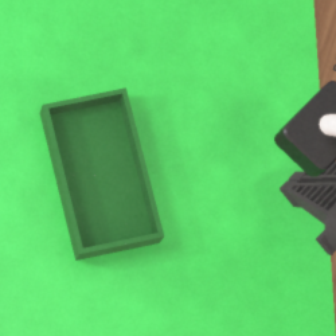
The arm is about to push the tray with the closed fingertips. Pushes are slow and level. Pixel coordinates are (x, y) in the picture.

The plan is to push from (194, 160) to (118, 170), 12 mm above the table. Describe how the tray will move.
It slides along with almost no turn.
